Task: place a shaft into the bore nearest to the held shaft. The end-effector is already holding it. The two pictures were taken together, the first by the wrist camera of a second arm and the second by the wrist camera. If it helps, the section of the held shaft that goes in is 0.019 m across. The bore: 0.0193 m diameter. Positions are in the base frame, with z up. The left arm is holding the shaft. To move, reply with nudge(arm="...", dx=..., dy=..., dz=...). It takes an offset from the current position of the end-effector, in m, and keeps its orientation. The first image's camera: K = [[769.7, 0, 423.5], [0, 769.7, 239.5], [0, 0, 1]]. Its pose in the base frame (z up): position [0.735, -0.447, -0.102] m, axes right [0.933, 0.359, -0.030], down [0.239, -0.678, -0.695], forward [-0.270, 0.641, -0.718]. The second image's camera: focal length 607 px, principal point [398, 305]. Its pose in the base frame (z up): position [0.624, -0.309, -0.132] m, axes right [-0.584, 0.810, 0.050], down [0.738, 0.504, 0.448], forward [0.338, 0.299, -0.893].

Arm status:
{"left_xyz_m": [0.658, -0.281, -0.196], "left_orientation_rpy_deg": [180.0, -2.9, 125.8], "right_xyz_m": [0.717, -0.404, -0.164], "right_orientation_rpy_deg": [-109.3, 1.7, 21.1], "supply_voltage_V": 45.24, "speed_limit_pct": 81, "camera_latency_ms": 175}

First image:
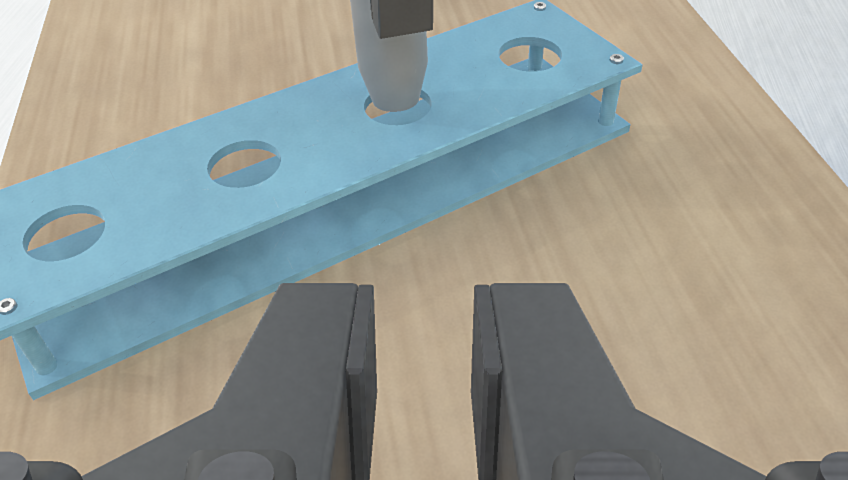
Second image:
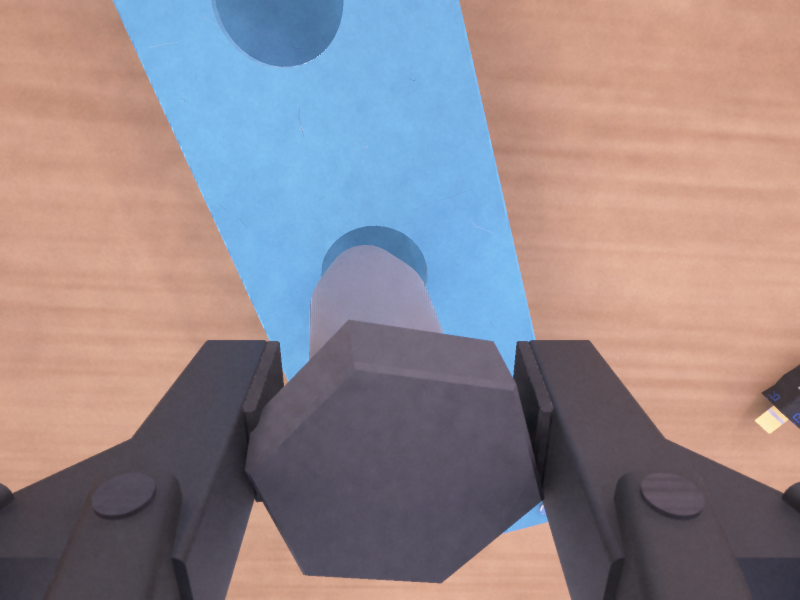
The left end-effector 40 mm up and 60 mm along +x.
nudge(arm="left", dx=0.060, dy=0.000, dz=0.040)
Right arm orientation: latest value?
[-109.3, 1.7, 21.1]
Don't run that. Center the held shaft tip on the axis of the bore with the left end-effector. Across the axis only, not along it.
nudge(arm="left", dx=0.000, dy=0.002, dz=0.000)
